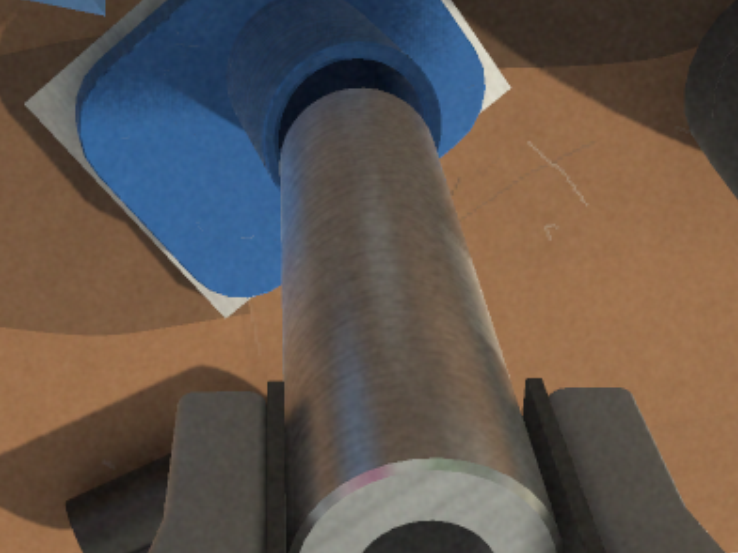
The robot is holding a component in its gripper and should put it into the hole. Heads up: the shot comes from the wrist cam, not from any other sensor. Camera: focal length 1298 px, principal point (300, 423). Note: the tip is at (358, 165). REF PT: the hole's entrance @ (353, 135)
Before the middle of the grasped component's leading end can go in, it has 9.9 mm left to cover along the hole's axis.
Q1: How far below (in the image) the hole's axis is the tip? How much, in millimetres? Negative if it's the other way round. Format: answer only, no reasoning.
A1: +1
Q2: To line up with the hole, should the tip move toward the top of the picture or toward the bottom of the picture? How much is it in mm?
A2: 1 mm up
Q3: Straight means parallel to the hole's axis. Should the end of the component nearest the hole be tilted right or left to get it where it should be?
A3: left
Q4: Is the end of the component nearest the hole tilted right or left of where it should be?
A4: right
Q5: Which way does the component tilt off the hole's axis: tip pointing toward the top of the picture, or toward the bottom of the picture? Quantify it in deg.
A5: 1° up
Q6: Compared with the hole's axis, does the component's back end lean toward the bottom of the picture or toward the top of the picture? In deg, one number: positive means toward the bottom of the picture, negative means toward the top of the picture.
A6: +1
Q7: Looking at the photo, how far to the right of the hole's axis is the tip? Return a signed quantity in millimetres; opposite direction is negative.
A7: -2
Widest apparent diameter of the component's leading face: 157 px
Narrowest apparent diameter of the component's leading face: 148 px
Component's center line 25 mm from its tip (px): (370, 244)
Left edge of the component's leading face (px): (280, 165)
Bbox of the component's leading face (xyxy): [280, 88, 435, 237]
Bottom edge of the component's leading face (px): (356, 237)
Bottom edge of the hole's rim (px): (352, 207)
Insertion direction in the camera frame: [-0.20, -0.49, 0.85]
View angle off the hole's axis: 22°
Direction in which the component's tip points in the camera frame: [-0.02, -0.52, 0.86]
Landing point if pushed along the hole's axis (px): (340, 141)
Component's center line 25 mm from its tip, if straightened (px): (412, 238)
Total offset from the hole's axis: 2 mm
